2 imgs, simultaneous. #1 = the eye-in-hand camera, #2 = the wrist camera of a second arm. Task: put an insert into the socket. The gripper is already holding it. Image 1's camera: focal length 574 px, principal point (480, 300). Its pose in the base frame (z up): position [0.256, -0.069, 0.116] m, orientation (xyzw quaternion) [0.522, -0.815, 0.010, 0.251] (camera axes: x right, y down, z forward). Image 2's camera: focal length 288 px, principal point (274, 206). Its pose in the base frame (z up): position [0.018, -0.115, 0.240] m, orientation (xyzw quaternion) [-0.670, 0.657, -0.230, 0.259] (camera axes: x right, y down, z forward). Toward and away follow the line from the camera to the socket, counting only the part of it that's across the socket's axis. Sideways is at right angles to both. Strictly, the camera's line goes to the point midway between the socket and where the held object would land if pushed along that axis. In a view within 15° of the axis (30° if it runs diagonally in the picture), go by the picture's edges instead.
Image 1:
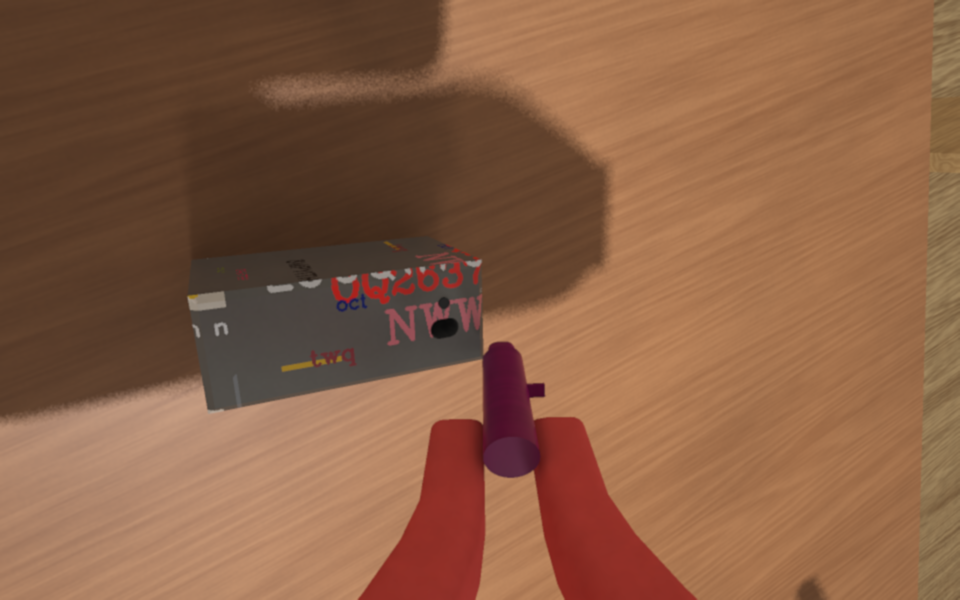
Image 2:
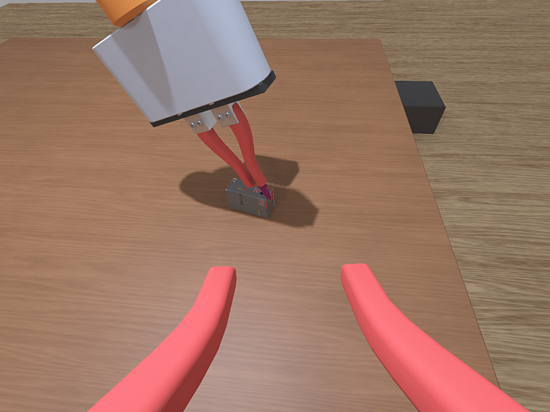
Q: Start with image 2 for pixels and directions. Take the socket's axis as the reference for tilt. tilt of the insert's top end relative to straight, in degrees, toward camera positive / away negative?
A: -11°
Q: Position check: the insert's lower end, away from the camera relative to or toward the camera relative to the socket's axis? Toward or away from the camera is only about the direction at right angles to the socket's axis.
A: Toward
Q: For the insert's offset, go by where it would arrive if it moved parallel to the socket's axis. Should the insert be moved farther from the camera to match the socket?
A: Yes
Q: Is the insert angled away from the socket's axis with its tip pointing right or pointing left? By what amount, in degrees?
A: 22° right
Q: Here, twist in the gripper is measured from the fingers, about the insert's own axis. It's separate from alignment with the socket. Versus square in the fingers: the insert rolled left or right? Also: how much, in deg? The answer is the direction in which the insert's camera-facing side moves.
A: 2° right
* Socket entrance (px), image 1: (444, 328)
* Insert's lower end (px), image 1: (501, 347)
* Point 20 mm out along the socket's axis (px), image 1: (496, 369)
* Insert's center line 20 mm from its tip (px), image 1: (506, 398)
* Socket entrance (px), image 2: (262, 193)
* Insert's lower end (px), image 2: (269, 198)
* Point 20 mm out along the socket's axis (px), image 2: (260, 178)
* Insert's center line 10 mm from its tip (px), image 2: (265, 191)
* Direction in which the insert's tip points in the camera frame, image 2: [0.42, 0.69, 0.59]
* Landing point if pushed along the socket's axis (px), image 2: (269, 199)
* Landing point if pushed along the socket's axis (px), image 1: (498, 346)
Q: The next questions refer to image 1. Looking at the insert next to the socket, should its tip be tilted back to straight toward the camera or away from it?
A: Its tip should be tilted back toward the camera.
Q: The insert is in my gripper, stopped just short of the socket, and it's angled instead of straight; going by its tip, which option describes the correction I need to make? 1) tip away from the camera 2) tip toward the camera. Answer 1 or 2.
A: 2
